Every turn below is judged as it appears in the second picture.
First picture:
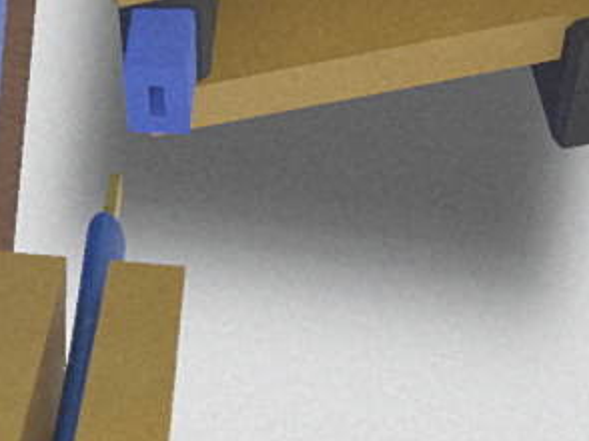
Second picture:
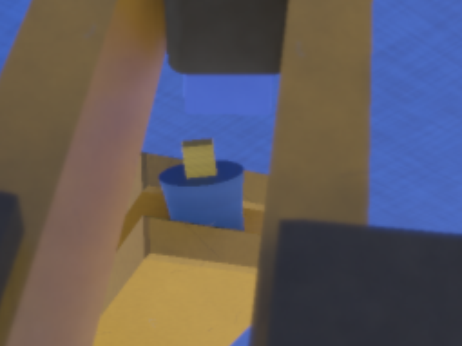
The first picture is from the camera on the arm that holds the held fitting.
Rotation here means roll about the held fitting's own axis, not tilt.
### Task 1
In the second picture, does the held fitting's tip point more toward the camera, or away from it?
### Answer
Toward
